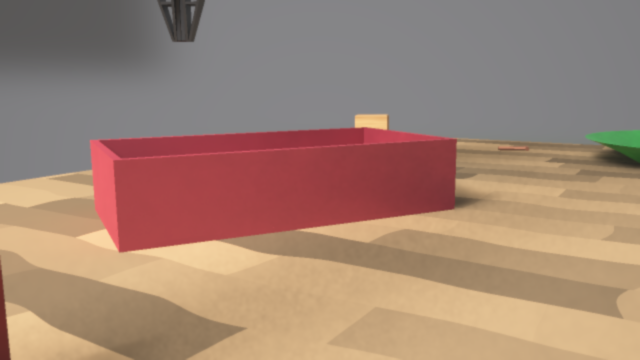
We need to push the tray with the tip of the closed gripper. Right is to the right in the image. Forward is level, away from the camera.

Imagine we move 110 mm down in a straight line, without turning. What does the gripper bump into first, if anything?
The tray
